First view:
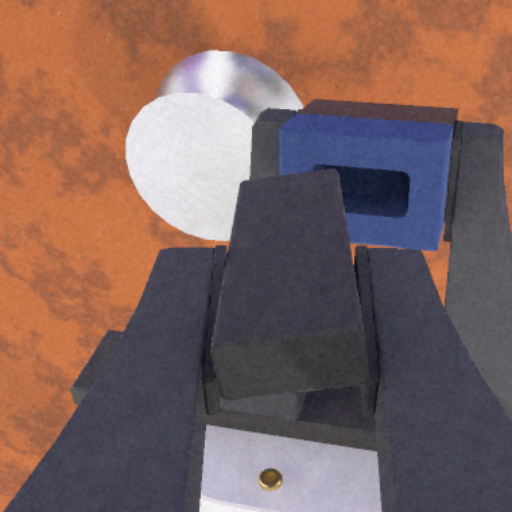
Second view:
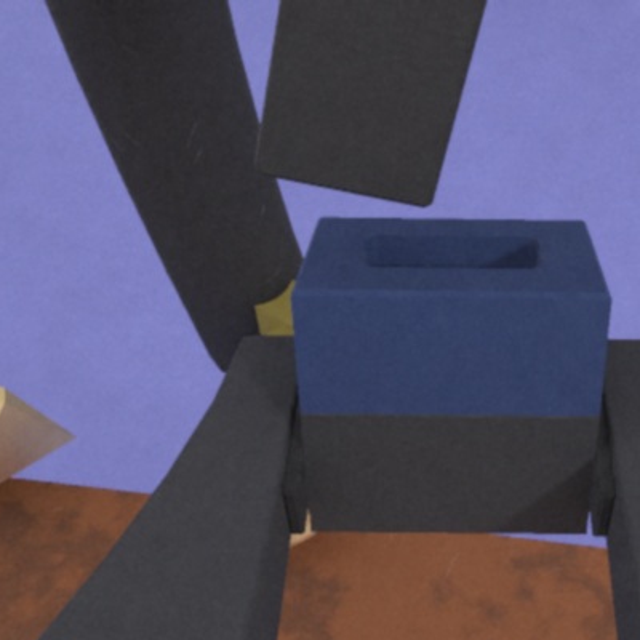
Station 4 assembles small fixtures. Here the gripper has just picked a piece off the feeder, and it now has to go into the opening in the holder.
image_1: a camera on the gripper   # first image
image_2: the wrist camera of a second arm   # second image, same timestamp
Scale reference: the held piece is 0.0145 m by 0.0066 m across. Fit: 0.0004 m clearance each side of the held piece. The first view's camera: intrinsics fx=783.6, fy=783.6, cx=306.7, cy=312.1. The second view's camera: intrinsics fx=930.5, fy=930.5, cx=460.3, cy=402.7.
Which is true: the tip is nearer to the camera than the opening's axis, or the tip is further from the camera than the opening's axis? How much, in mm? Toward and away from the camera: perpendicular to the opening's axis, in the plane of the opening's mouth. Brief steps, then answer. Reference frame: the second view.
The second view: tip at (343, 178), opening at (452, 251)
The first view: tip at (291, 194), opening at (358, 191)
Let g be the gap along the axis, d the offset away from the second view's camera, and s the offset to the right in the second view
s ≈ -9.0 mm
In the second view it looks 5.8 mm out along the axis: 0.93 g + 0.37 d + 0.02 s = 5.8
In the first view it looks 5.6 mm out along the axis: 0.33 g - 0.81 d - 0.48 s = 5.6
Solving: g = 6.1 mm, d = 0.9 mm
Answer: Further, 0.9 mm

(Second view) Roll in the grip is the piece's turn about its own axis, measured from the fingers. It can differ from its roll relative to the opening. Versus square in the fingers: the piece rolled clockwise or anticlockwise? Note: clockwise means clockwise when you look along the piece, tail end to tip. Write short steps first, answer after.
Across its tip, its midline runs from (260, 161) to (423, 195)
Square in the fingers, that would run from (261, 157) to (424, 199)
So it's rolled about 8° anticlockwise
Answer: Anticlockwise

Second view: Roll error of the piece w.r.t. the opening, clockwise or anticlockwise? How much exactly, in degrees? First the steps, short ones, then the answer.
Across its tip, its midline runs from (260, 161) to (423, 195)
Matched to the opening, that would run from (261, 157) to (424, 199)
So it's rolled about 8° anticlockwise
Answer: Anticlockwise, 8°

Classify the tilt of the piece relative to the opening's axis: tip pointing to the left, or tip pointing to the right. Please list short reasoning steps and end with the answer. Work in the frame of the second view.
Tip at (343, 178)
10 mm back along its center line: (369, 57)
If it were straight, that would be at (337, 51)
The difference has a component of 32.2 px to the right
At about 13.04 px/mm, that's 32.2 / 13.04 = 2.5 mm
Its tail end leans asin(2.5 / 10) = 14° that way, so its tip points to the left
Answer: Left

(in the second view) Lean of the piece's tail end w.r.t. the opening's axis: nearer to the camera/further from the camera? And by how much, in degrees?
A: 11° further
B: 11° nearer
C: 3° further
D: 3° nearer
D

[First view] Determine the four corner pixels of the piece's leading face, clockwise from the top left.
(241, 182), (335, 170), (339, 207), (248, 219)

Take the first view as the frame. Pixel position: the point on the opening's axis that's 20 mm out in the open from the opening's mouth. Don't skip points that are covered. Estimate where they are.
(331, 236)

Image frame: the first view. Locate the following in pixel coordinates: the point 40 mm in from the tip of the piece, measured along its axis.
(290, 330)

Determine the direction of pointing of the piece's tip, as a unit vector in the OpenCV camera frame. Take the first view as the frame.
[-0.02, -0.48, 0.88]

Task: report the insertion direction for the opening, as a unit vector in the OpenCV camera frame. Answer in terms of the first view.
[0.23, -0.43, 0.87]

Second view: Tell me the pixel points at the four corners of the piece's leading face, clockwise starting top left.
(261, 149), (420, 182), (427, 208), (259, 174)

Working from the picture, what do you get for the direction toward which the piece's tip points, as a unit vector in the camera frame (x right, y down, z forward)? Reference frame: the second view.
[-0.26, 0.81, 0.53]

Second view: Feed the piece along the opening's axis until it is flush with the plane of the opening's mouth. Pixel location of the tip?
(347, 248)

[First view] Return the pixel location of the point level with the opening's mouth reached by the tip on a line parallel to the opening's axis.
(301, 183)
